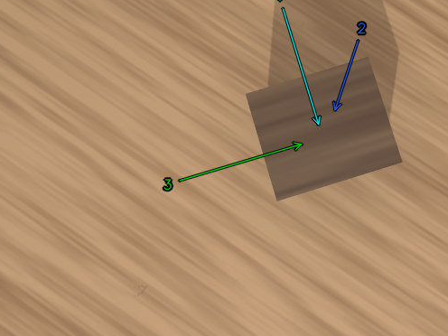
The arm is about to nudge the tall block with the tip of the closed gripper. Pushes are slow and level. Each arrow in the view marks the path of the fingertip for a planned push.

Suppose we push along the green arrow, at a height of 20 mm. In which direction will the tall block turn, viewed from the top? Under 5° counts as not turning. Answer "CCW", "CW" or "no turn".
no turn
